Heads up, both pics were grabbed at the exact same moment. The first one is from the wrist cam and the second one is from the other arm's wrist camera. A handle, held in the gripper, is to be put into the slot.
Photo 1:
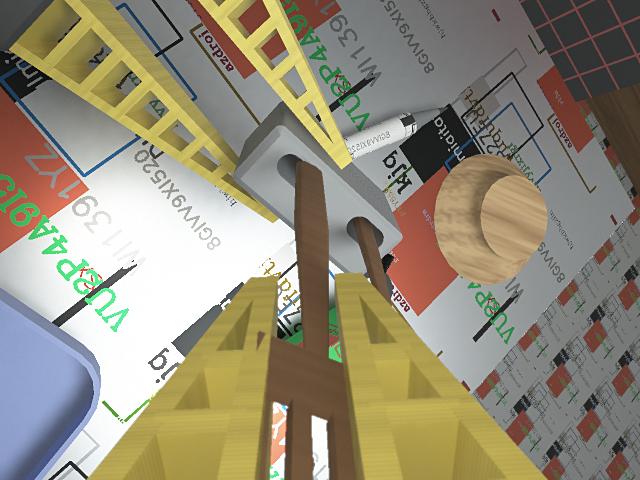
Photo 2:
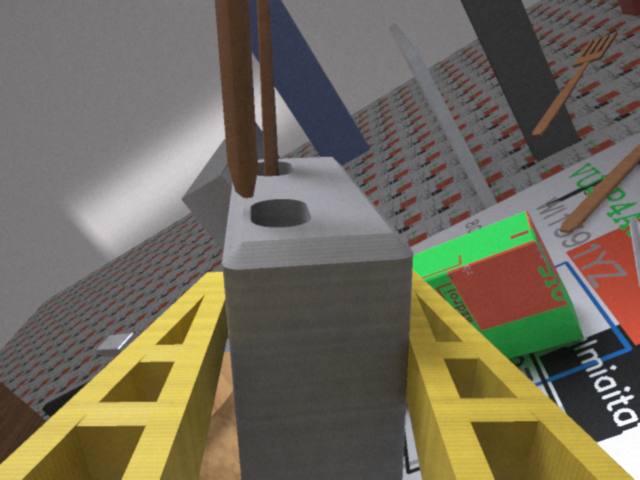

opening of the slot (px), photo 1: [297, 173]
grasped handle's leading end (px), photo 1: [309, 165]
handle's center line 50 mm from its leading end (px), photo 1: [311, 236]
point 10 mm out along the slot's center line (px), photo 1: [297, 184]
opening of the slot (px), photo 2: [279, 211]
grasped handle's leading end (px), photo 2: [244, 193]
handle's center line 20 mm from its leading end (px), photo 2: [233, 38]
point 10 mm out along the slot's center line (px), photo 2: [276, 140]
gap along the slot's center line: 0.0028 m
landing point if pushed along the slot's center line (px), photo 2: [245, 213]
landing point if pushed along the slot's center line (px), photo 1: [308, 163]

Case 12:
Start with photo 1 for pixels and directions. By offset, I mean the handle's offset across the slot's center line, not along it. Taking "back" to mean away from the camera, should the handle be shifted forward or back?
back

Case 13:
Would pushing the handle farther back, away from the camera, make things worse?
No

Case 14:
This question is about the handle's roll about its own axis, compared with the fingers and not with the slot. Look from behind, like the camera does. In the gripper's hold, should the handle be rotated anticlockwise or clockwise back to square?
It should be rotated anticlockwise by 28 degrees.

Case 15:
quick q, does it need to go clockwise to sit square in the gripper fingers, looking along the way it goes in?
no

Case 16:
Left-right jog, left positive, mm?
3.6 mm

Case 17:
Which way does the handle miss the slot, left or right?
right

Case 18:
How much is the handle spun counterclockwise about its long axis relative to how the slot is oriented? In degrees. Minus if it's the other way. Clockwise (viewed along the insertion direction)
+17

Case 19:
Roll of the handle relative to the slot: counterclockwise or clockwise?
counterclockwise

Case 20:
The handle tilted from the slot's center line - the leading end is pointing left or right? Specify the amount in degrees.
0 degrees

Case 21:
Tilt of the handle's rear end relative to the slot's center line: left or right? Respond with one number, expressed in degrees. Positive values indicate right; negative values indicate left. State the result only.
0
